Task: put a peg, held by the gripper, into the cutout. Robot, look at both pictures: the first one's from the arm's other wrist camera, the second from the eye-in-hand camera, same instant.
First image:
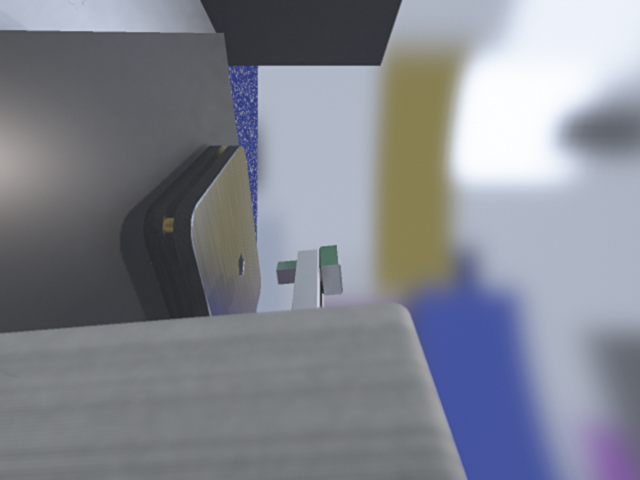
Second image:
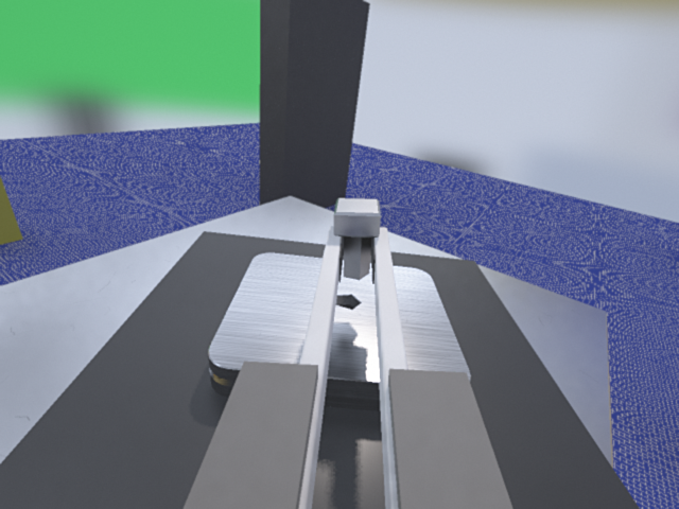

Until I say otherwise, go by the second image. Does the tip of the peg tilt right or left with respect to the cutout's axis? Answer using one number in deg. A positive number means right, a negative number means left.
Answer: +6
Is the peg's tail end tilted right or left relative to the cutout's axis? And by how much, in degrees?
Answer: 6° left
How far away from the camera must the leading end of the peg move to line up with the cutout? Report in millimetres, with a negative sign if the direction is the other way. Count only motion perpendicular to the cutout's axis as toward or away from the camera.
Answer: +6.4
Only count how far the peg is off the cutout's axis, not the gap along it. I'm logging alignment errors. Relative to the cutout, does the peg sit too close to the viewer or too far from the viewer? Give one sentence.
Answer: It sits too close to the viewer.
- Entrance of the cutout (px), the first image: (241, 265)
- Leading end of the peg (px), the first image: (278, 274)
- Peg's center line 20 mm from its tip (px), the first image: (316, 271)
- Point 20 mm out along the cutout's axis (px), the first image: (279, 265)
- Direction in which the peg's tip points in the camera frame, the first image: [-0.99, 0.09, 0.05]
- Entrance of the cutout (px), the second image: (347, 301)
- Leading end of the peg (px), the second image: (355, 273)
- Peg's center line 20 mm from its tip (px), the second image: (356, 233)
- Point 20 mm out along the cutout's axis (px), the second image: (353, 266)
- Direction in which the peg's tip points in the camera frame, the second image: [-0.01, 0.88, 0.47]
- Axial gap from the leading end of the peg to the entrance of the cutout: 20.3 mm
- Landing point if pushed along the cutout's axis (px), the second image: (349, 309)
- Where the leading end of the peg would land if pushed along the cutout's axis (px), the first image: (239, 274)
